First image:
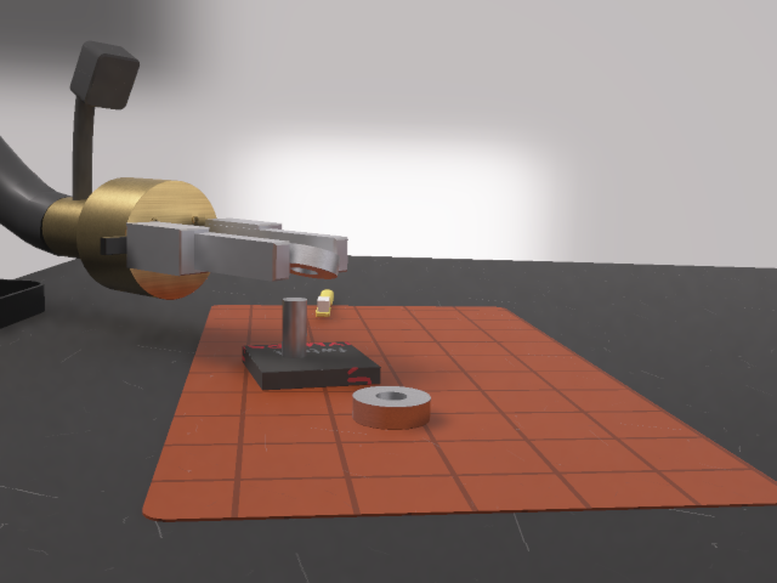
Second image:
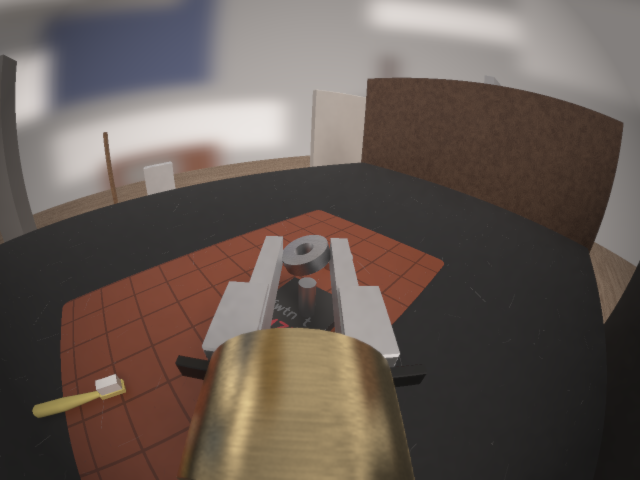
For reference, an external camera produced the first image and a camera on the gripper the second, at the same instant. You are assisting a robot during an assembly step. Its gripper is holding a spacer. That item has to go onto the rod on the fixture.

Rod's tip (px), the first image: (295, 299)
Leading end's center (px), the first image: (304, 271)
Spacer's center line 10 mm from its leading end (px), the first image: (307, 254)
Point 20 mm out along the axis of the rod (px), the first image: (295, 266)
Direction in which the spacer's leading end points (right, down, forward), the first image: [-0.17, 0.97, -0.16]
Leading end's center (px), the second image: (308, 259)
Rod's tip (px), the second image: (307, 282)
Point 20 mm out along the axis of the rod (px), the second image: (307, 262)
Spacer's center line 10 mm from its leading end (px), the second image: (304, 250)
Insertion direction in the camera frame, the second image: [-0.05, 0.88, 0.47]
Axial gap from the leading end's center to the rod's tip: 18 mm
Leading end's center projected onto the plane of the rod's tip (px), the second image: (307, 277)
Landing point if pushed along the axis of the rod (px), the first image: (303, 300)

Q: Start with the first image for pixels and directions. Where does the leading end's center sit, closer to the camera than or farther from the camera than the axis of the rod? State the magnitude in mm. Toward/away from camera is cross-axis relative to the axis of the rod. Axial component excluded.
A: Closer, 5 mm

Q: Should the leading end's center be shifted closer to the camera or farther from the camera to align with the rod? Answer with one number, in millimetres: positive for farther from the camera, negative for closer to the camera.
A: 5

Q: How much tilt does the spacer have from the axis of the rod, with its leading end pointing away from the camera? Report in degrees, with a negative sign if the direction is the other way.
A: -17

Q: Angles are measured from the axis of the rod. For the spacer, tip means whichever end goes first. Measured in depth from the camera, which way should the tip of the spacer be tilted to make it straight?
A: Away from the camera
